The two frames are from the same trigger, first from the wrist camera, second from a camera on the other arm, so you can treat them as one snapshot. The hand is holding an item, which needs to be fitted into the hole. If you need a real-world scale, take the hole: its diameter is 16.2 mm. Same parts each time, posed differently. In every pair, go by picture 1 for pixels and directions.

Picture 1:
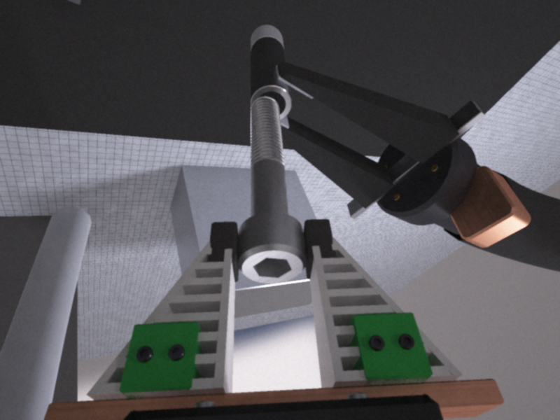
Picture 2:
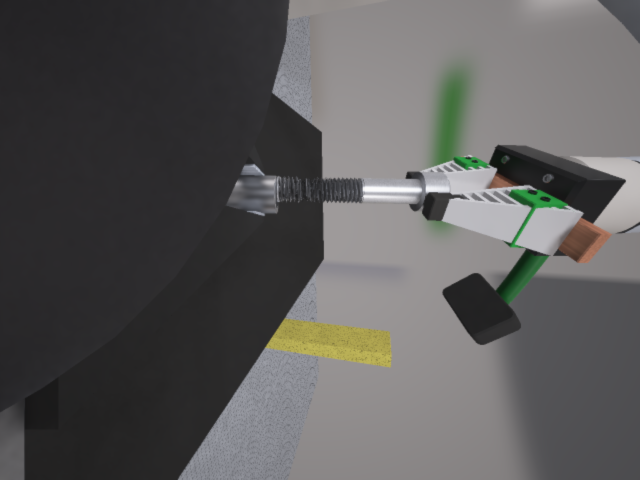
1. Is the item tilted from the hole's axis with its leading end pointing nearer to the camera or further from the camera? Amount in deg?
0°

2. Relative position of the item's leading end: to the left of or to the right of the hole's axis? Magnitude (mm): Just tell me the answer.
3.5 mm left

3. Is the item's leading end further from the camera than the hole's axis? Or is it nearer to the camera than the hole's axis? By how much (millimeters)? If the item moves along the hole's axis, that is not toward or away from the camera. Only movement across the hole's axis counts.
2.0 mm further
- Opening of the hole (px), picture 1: (271, 104)
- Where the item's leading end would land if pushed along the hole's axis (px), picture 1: (264, 108)
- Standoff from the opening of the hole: 0.2 mm

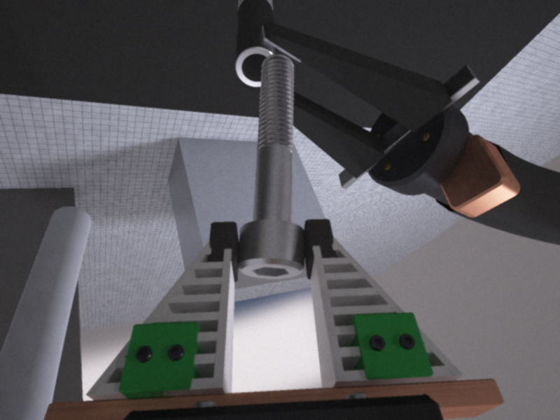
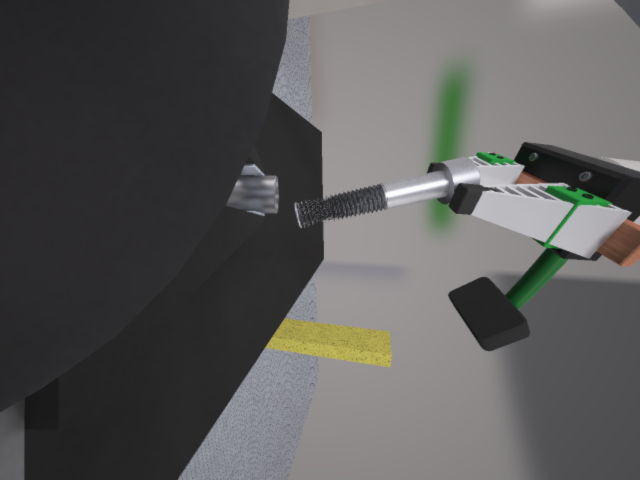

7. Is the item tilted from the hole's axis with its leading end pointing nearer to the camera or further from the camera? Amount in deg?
13° nearer

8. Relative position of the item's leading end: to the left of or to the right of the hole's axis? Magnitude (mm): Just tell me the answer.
10.7 mm right

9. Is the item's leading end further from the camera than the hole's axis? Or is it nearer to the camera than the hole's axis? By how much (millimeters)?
7.8 mm nearer
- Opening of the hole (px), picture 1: (256, 68)
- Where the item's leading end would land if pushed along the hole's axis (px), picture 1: (276, 53)
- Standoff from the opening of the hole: 12.5 mm

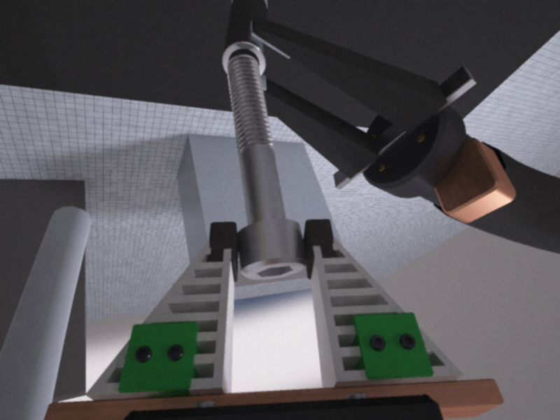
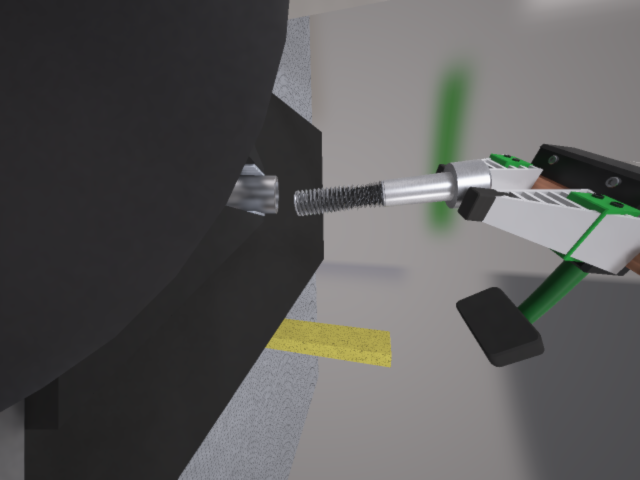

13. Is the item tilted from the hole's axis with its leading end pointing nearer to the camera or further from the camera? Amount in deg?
11° nearer

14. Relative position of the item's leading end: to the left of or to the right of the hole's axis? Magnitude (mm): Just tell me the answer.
0.5 mm left

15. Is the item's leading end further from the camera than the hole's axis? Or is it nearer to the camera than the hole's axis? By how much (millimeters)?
5.6 mm nearer
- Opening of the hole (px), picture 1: (243, 63)
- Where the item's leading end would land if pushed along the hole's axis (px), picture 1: (243, 53)
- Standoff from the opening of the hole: 12.4 mm

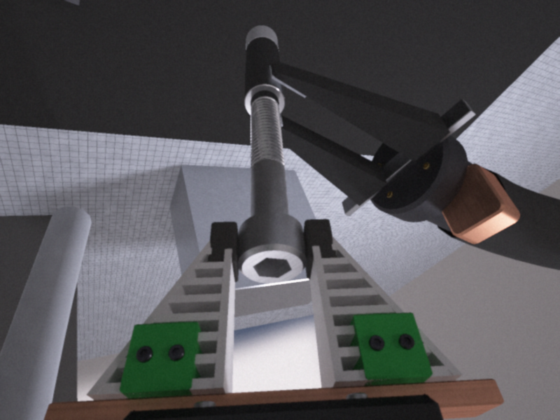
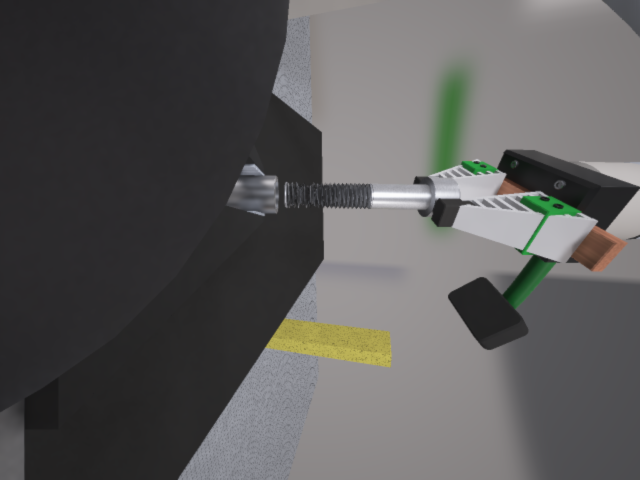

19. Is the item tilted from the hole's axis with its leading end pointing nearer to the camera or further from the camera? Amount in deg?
0°

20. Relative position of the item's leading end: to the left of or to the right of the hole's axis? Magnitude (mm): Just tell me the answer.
0.0 mm

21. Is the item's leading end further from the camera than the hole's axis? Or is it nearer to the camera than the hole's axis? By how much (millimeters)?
0.0 mm
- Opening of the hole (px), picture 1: (264, 103)
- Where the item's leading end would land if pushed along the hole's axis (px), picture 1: (264, 103)
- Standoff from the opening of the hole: 5.1 mm
